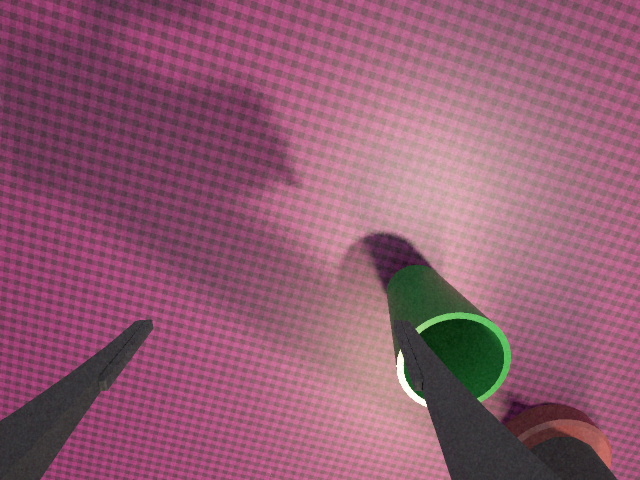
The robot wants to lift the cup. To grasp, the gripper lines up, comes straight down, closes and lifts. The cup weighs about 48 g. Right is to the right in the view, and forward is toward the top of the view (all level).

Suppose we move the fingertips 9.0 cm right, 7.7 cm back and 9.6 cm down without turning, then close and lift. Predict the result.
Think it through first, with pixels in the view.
Open fingertips: (362, 356) and (498, 356)
Their height above the table: 4.8 cm
Way in: clear.
The fingers overlap it by 4.3 cm from their tips.
They meet a corner or a slope.
That's too steep for friction to hold.
Answer: It slips out as the fingers close.

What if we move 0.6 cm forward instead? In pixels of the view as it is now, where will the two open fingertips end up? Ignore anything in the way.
(151, 308) and (394, 308)

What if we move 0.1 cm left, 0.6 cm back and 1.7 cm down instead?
(167, 315) and (382, 316)

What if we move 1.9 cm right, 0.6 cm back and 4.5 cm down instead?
(229, 288) and (415, 289)

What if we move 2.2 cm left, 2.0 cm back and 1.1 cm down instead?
(116, 354) and (333, 355)
